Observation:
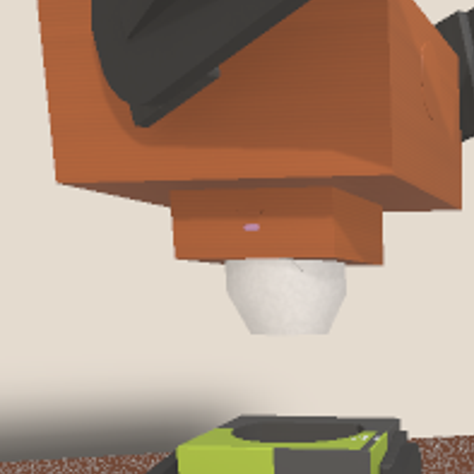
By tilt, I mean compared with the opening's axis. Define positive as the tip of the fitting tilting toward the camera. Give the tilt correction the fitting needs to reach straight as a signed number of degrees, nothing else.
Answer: -2.8
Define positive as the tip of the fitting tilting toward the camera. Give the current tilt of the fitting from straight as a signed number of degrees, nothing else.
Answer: 2.8
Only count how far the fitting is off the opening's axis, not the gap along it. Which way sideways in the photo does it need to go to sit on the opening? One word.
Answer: right
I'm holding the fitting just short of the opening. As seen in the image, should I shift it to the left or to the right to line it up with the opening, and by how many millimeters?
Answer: To the right, 0.7 mm
